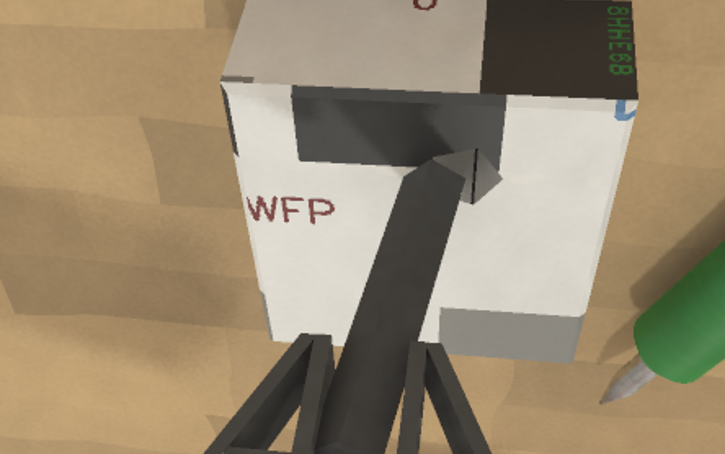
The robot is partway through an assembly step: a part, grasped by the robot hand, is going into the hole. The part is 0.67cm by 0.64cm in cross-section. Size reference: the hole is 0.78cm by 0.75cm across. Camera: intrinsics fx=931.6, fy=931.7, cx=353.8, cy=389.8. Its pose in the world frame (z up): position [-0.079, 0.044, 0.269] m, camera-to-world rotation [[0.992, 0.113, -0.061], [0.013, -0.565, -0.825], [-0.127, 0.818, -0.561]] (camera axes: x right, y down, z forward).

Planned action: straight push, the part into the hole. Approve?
No. Tilt the part's rear end 8° right, pivoting on its tip. Twist it 27° clockwise, as seen from its rear end. Shift the part 2.8 mm right and 0.6 mm closer to the camera. Then push it straight in.

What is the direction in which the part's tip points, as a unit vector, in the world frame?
[0.14, 0.00, -0.99]

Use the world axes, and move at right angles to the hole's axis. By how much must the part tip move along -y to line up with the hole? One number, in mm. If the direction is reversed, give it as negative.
-0.7

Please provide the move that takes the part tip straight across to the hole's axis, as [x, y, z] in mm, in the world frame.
[2.8, 0.7, 0.0]

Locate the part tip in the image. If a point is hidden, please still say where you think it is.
(436, 183)

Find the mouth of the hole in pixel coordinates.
(463, 176)

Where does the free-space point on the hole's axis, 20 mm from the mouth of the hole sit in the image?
(450, 325)

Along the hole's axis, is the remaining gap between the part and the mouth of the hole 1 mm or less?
yes

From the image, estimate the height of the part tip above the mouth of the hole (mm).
0.6 mm

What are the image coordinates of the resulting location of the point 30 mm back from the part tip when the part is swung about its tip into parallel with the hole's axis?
(409, 421)

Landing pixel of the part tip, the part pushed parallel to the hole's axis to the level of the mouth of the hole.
(436, 179)

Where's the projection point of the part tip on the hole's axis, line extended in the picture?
(463, 180)
